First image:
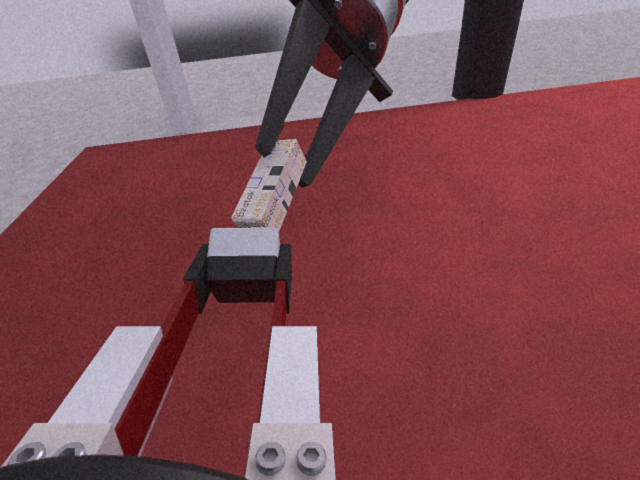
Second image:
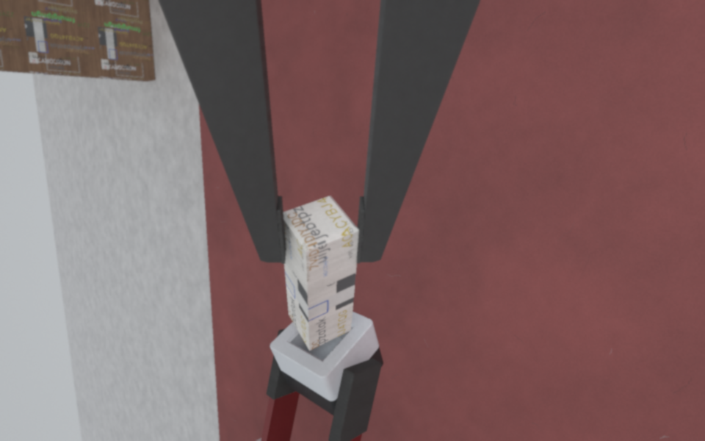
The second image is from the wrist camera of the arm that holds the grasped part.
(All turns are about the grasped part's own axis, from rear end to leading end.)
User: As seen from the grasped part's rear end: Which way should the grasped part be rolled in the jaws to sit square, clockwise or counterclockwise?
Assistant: clockwise

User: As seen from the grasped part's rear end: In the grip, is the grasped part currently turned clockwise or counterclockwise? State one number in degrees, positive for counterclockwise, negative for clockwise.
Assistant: +28

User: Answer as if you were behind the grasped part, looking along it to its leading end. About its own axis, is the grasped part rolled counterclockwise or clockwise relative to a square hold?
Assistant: counterclockwise

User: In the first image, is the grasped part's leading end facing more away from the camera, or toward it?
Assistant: toward
